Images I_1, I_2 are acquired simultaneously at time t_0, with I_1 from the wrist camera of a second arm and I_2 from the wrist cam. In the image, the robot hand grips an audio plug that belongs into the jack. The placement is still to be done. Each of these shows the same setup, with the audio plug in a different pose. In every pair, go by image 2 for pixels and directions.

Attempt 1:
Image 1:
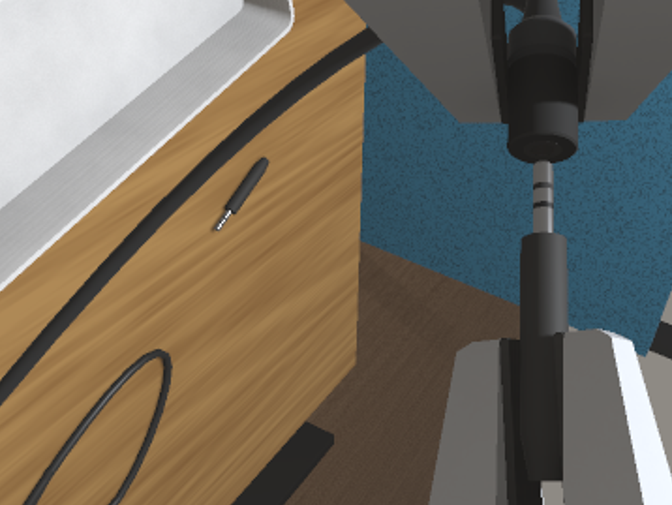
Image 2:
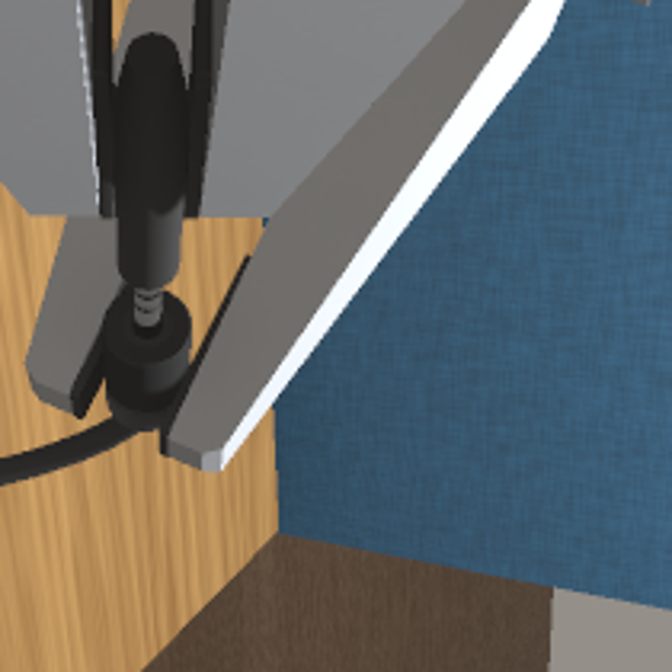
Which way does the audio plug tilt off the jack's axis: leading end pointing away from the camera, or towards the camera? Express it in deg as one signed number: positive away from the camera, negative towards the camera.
0

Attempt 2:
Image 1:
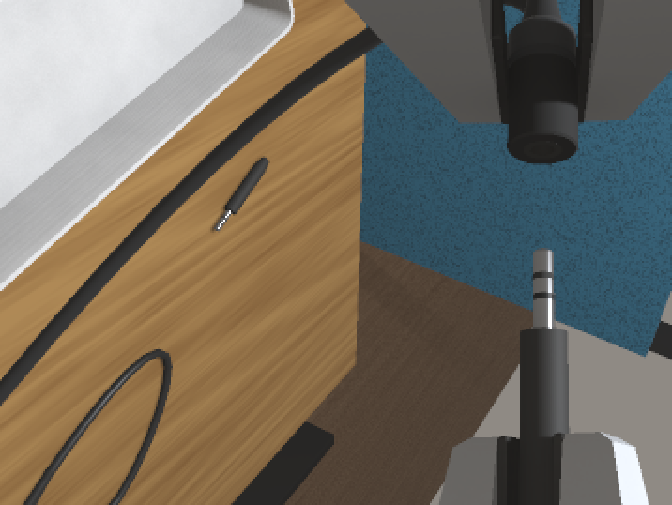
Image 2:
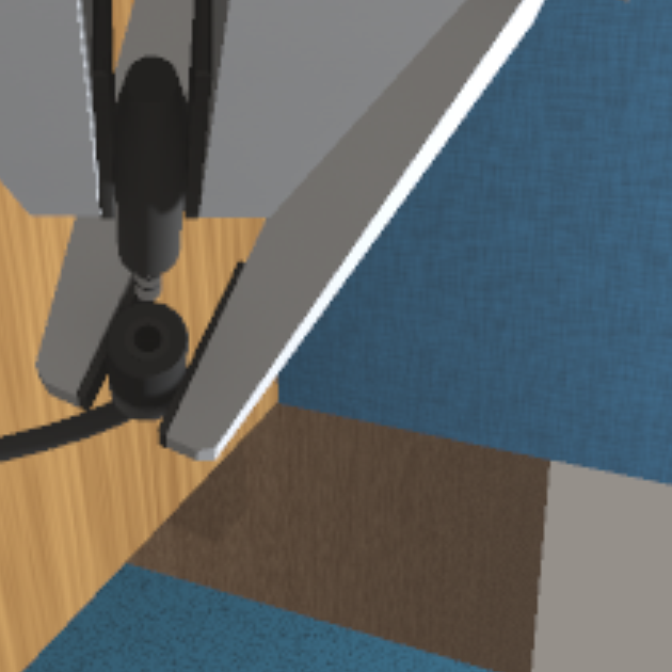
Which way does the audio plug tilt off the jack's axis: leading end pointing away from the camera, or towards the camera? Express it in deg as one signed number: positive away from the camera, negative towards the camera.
0

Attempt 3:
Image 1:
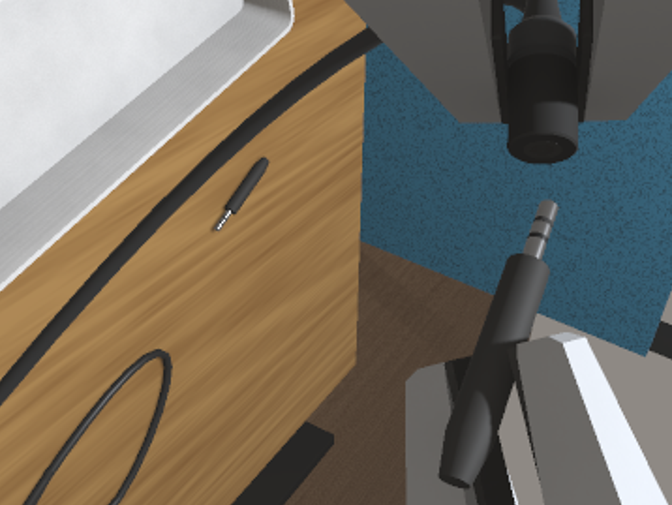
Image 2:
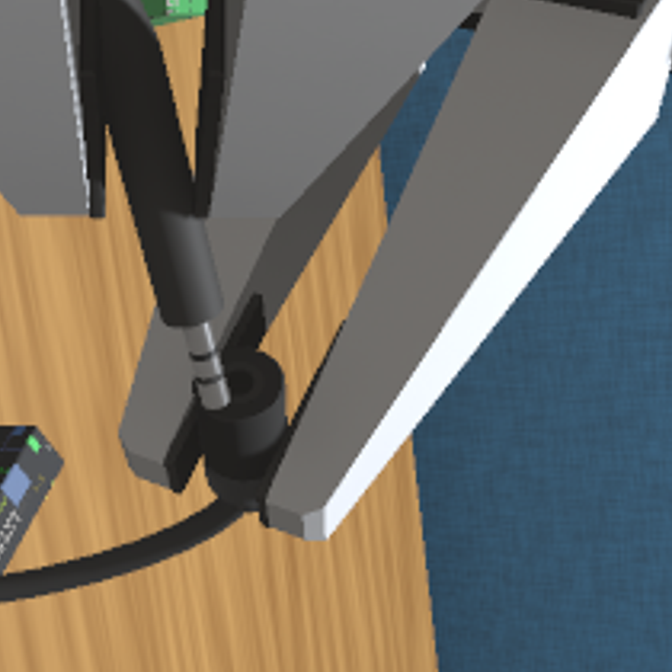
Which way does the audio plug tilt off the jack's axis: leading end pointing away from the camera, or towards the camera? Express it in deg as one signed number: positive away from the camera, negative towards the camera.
-21

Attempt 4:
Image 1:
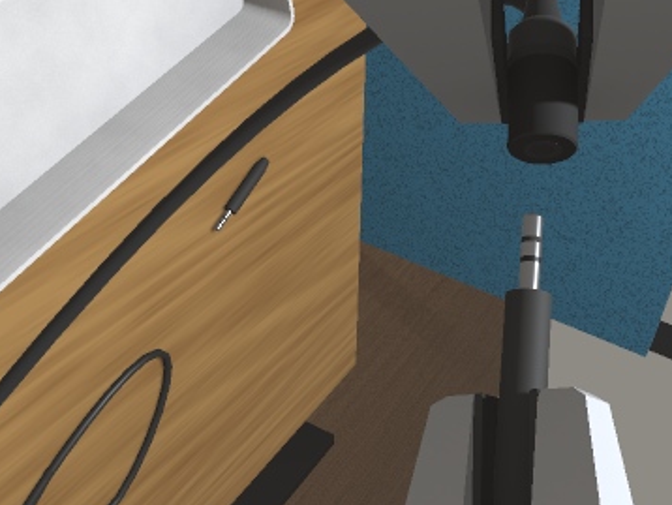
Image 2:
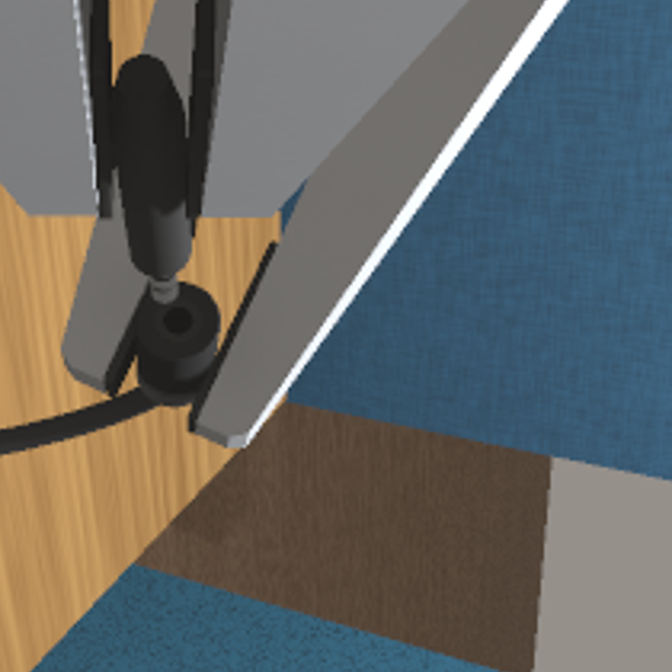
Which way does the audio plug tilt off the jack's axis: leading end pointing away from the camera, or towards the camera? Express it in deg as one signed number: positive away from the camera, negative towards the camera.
0

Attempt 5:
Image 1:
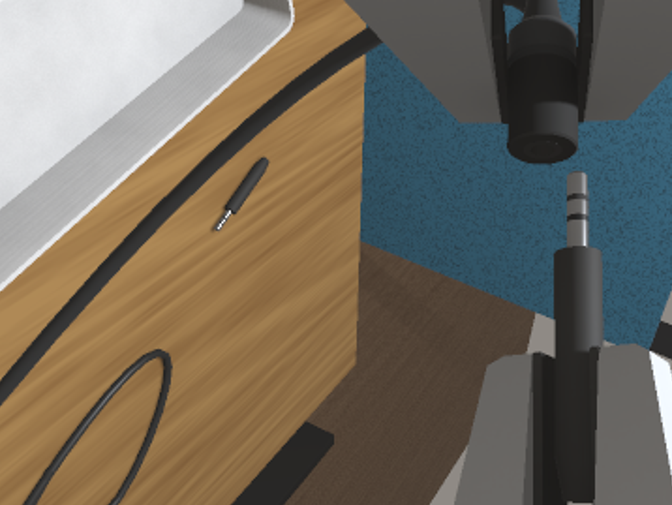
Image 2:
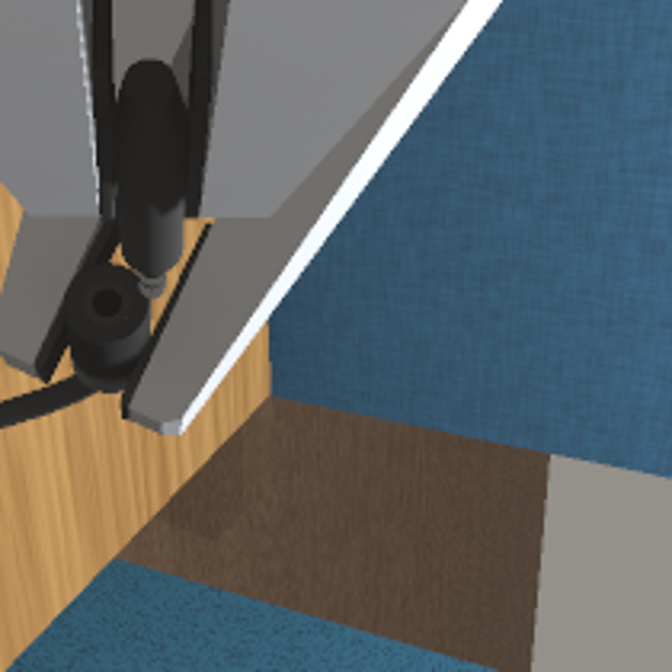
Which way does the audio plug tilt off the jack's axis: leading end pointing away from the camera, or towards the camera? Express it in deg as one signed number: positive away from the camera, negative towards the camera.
1
